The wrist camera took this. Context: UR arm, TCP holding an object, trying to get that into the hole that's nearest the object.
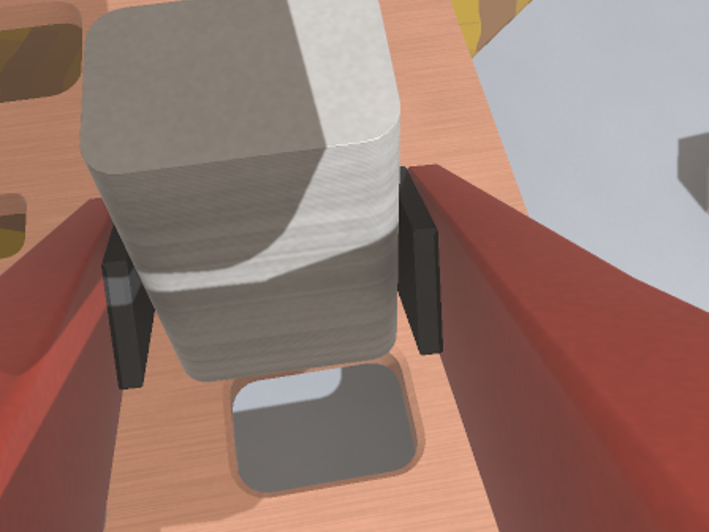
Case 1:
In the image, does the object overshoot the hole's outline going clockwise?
Yes.

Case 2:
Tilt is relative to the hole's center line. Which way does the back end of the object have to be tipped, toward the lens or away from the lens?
Away from the lens

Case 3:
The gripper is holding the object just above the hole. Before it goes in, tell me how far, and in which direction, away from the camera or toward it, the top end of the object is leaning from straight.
3 degrees, toward the camera

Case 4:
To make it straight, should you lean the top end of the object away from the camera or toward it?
away

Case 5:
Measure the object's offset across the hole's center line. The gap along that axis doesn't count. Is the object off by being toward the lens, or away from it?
Toward the lens, 3 mm.

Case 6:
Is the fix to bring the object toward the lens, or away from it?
Away from the lens, 3 mm.

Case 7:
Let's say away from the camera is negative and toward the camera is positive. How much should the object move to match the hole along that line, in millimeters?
-3 mm

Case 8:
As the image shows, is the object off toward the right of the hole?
No

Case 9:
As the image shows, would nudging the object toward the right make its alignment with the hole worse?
No

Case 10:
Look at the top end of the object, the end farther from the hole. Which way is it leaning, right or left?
Left

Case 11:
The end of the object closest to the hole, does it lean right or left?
It leans right.

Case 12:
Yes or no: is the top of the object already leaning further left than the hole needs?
yes
